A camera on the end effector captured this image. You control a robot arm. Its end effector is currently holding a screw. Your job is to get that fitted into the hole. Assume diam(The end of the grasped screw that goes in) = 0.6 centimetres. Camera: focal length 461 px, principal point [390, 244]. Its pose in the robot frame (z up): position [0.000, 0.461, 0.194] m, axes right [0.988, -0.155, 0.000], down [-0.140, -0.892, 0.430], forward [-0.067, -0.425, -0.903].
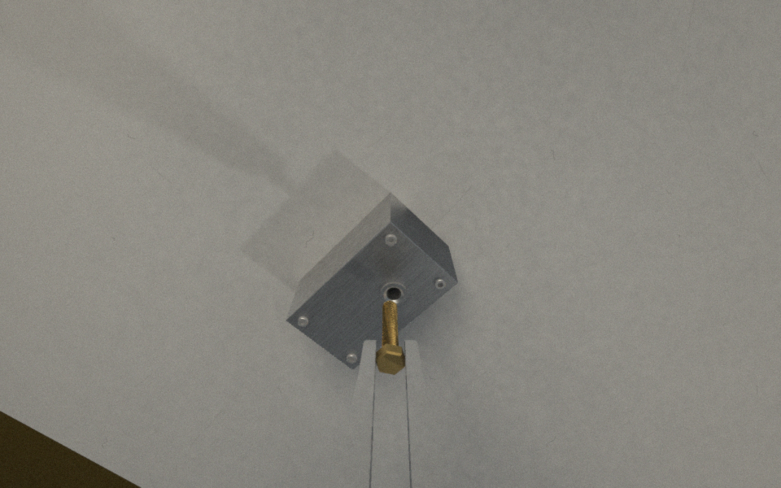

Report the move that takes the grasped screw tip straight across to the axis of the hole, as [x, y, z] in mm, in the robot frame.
[1.4, -2.2, 0.0]

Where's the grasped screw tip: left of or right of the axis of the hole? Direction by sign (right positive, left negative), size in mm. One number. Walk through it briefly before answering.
Leading end at [389, 306], hole at [393, 295]
Gap along the axis ≈ 11.7 mm
Pushed straight in, it lands at [389, 291]
Its miss has a component of 3.9 px left
Scale that way ≈ 2.35 px/mm
Offset = 3.9 / 2.35 = 1.7 mm
So: -1.7

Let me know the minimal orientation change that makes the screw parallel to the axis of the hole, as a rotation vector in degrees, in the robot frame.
[0, -1, 0]

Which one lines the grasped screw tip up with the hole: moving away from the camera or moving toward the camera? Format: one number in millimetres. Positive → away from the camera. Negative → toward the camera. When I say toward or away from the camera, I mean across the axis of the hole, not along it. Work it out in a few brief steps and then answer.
Leading end at [389, 306], hole at [393, 295]
Gap along the axis ≈ 11.7 mm
Pushed straight in, it lands at [389, 291]
Its miss has a component of 3.9 px toward the camera
Scale that way ≈ 2.01 px/mm
Offset = 3.9 / 2.01 = 1.9 mm
So: 1.9

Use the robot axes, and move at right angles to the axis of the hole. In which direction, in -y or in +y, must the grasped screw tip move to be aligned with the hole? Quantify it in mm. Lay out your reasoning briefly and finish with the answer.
Move right ≈ 1.7 mm, along [0.99, -0.15, 0.00]
Move away from the camera ≈ 1.9 mm, along [-0.15, -0.99, 0.00]
y: 1.7 × -0.15 + 1.9 × -0.99 = -2.1 mm
So: -y, 2.1 mm

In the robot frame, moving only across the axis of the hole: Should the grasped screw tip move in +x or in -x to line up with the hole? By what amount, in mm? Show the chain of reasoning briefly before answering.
Move right ≈ 1.7 mm, along [0.99, -0.15, 0.00]
Move away from the camera ≈ 1.9 mm, along [-0.15, -0.99, 0.00]
x: 1.7 × 0.99 + 1.9 × -0.15 = 1.4 mm
So: +x, 1.4 mm

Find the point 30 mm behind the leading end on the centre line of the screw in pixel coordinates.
[390, 354]

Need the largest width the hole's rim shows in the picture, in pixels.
15 px

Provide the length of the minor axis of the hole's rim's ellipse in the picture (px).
13 px

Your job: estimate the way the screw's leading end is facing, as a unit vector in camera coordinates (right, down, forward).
[-0.01, -0.43, 0.90]

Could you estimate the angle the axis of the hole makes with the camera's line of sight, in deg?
32°
